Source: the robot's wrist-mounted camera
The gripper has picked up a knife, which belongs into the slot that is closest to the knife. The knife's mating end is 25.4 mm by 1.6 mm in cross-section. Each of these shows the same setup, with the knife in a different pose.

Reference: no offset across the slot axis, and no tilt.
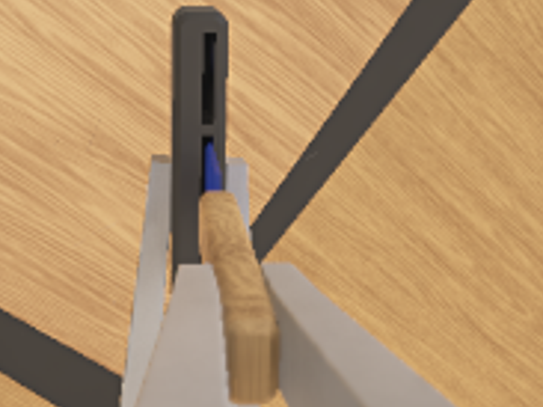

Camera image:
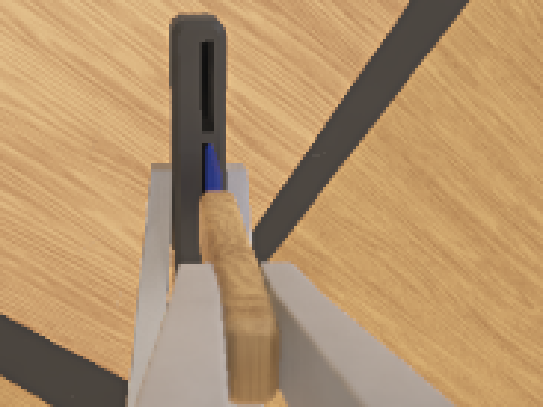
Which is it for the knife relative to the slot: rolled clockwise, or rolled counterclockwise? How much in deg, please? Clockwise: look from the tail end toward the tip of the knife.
1° clockwise

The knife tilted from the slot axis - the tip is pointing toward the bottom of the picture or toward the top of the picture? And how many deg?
0°

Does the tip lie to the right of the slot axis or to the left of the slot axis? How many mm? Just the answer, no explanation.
0 mm

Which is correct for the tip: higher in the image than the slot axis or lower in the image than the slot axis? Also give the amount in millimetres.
2 mm higher

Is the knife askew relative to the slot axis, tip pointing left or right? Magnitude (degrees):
0°

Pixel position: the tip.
(207, 179)

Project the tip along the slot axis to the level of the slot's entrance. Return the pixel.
(207, 179)

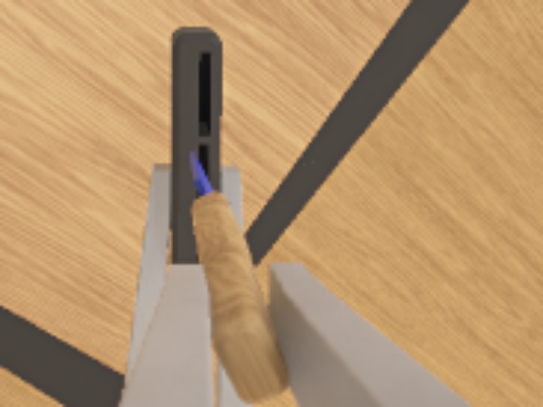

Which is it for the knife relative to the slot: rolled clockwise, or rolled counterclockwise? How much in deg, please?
26° counterclockwise

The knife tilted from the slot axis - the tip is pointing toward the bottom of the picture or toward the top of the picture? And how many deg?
0°

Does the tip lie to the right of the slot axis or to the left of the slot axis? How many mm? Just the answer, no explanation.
0 mm

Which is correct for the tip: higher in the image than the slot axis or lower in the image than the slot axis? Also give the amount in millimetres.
7 mm higher

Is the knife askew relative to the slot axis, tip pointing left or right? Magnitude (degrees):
0°

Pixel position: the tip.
(207, 181)

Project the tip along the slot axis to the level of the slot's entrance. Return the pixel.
(202, 163)

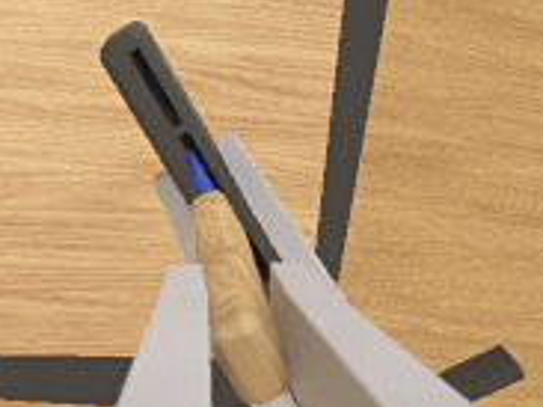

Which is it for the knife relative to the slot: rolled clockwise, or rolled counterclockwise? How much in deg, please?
0°

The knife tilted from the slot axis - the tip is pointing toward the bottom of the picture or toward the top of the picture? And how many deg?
0°

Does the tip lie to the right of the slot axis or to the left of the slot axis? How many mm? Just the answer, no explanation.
0 mm

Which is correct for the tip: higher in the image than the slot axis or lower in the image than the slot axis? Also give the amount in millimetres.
1 mm lower

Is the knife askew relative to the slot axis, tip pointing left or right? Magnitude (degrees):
0°

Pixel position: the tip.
(207, 179)

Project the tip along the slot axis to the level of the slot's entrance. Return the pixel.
(205, 172)

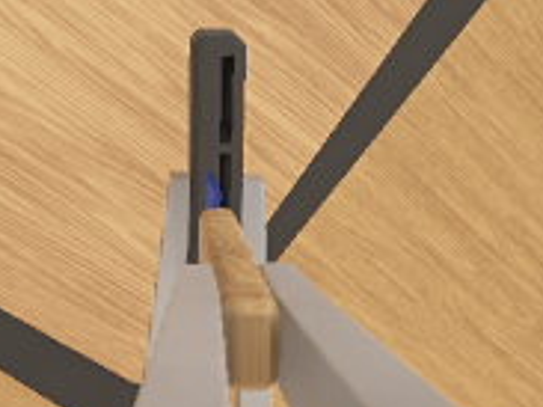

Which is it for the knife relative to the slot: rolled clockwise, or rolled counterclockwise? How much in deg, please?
0°

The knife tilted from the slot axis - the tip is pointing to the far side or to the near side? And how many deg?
5° to the far side

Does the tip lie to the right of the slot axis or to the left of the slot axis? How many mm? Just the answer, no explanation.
6 mm left

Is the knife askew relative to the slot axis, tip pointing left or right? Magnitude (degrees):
1° left

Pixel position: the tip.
(207, 208)

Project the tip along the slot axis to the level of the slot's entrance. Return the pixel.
(205, 199)

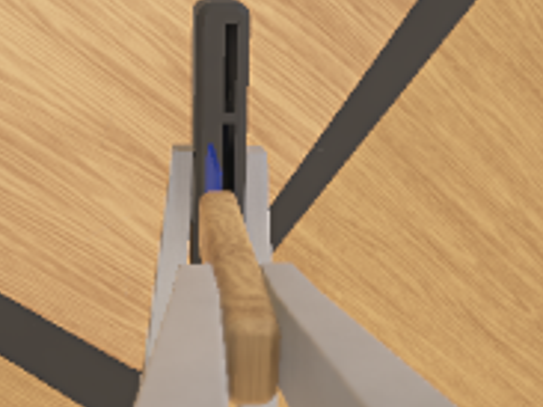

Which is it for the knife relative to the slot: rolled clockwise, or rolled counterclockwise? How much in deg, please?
1° clockwise

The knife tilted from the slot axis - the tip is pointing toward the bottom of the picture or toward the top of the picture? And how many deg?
0°

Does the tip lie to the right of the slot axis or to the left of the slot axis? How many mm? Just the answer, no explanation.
7 mm left

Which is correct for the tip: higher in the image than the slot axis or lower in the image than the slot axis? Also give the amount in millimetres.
2 mm lower

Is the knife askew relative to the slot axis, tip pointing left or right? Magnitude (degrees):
0°

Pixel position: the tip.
(207, 179)

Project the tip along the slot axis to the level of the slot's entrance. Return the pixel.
(205, 172)
